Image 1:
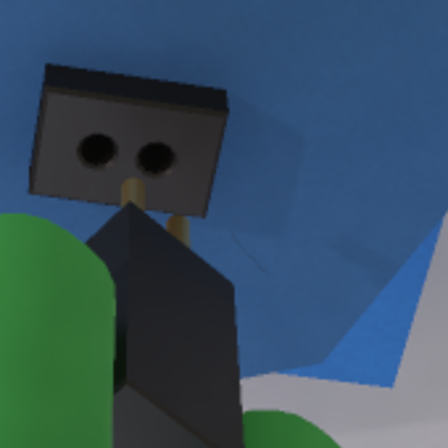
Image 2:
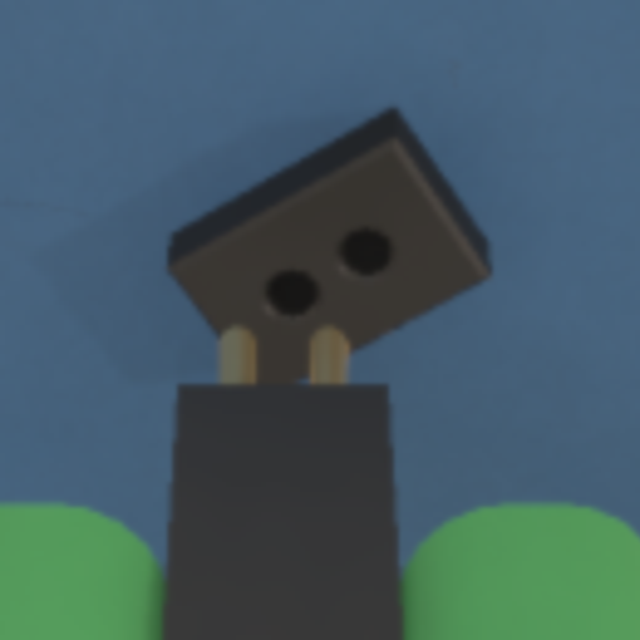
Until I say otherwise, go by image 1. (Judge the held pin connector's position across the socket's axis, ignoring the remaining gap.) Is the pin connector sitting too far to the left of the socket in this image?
No
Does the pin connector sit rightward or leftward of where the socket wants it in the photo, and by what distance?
Rightward, 2 mm
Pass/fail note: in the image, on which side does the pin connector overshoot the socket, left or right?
Right
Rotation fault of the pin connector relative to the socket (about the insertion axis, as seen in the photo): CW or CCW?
CW
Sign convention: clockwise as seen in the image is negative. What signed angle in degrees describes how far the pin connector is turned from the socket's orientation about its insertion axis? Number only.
-33
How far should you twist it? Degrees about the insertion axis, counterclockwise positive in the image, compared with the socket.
+33
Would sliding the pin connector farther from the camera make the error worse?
Yes
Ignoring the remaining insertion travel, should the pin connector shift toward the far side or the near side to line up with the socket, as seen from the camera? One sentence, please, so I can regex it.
It should shift toward the near side.
